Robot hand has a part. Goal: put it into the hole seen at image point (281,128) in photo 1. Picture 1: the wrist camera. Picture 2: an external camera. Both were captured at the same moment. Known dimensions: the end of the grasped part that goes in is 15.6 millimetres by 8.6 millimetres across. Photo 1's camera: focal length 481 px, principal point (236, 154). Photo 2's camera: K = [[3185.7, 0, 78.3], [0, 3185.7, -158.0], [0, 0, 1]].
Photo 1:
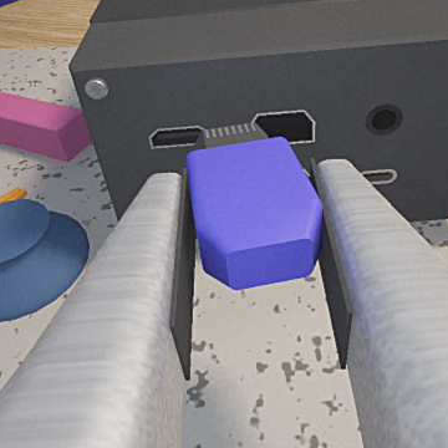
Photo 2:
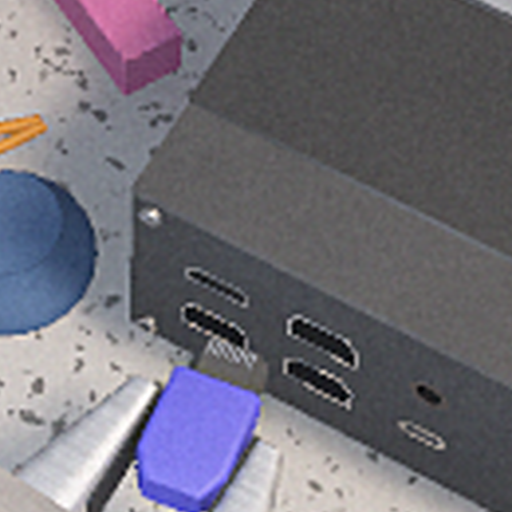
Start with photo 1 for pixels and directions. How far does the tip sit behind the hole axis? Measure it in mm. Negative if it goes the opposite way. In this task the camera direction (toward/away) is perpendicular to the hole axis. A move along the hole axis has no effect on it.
-9.7

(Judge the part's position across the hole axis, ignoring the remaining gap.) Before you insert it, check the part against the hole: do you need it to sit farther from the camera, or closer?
Farther

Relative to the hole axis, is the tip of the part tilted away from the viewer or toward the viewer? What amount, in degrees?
away, 7 deg

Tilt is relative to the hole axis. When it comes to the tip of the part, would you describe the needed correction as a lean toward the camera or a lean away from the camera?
Toward

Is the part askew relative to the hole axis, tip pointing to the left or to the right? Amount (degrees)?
left, 9 deg

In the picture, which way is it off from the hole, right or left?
left

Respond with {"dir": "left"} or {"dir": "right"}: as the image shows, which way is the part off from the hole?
{"dir": "left"}
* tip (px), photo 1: (230, 143)
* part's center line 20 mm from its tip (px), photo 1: (248, 197)
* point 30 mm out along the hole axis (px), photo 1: (297, 213)
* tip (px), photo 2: (233, 356)
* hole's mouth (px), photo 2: (322, 339)
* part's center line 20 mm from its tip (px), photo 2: (199, 431)
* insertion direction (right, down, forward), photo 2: [0.51, -0.69, 0.51]
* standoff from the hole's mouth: 17.3 mm
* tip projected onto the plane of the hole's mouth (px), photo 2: (273, 292)
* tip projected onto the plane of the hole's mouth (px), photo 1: (229, 101)

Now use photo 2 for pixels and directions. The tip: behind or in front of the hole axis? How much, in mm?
in front, 6.4 mm
